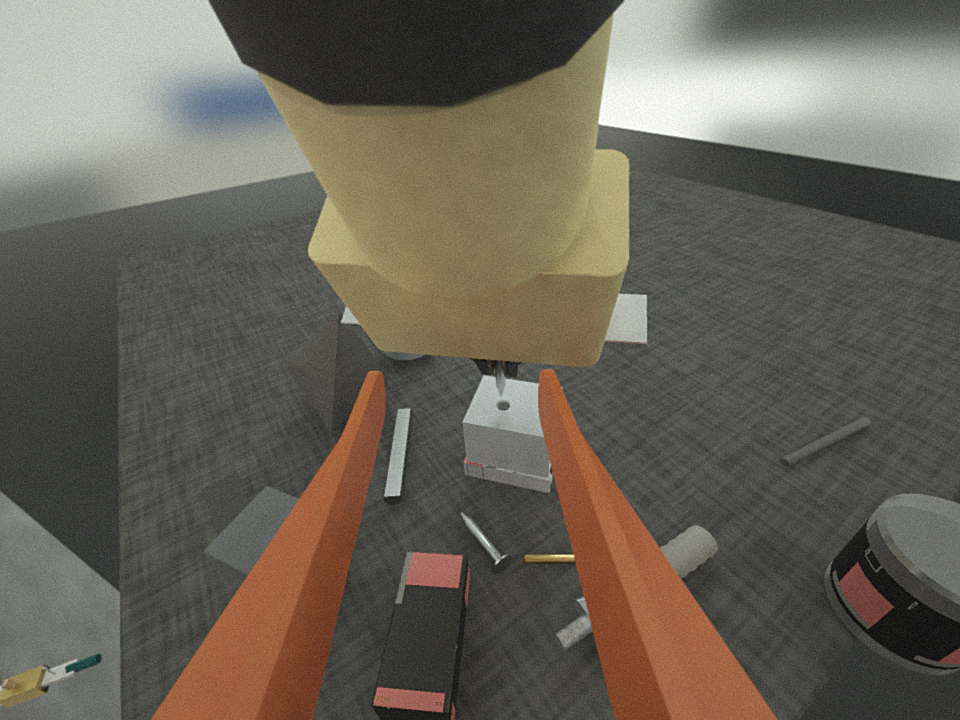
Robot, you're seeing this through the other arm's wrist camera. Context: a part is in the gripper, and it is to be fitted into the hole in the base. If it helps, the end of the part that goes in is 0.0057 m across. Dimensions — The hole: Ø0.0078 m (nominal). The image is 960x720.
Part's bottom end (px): (501, 395)
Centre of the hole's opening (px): (503, 405)
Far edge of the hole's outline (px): (503, 400)
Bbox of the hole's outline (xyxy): [497, 400, 509, 409]
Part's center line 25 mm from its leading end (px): (499, 362)
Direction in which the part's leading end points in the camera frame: [0.06, 0.80, 0.60]
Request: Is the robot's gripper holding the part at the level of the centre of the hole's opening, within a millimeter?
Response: No
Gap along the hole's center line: 7.3 mm
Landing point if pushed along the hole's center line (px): (501, 404)
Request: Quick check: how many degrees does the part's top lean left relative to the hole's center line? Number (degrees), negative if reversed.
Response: 1
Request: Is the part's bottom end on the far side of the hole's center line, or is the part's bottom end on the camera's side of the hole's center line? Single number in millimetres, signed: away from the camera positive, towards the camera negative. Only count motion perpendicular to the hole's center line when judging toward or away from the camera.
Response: 0.4
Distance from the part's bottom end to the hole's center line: 1.3 mm
